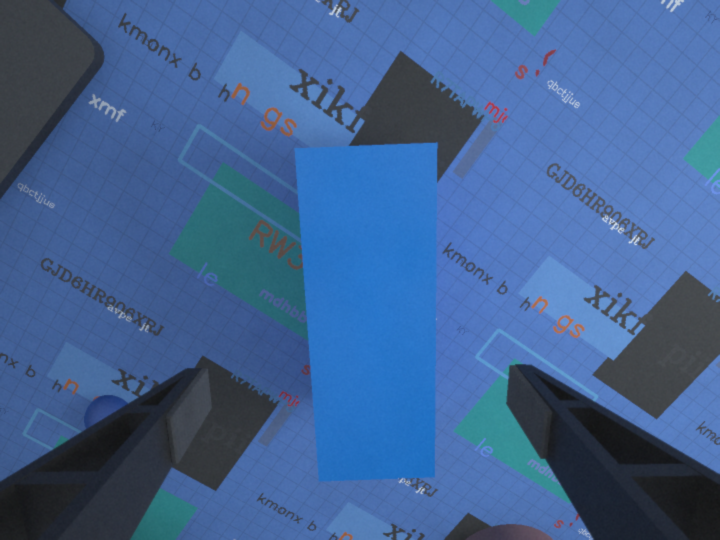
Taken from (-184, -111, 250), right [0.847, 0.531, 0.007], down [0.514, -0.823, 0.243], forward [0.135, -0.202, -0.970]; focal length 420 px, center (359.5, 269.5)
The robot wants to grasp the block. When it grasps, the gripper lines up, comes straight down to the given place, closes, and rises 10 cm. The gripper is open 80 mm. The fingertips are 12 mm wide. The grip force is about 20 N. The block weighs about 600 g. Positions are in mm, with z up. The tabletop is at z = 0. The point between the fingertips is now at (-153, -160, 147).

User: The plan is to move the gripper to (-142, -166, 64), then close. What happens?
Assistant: It's held firmly, and lifts cleanly.

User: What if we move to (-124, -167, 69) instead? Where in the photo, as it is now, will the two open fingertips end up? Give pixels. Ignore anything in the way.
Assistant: (316, 342) and (488, 340)

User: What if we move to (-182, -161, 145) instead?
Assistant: (114, 336) and (413, 333)

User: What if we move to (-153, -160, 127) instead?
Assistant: (232, 354) and (485, 351)

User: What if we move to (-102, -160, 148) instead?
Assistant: (370, 474) and (651, 470)
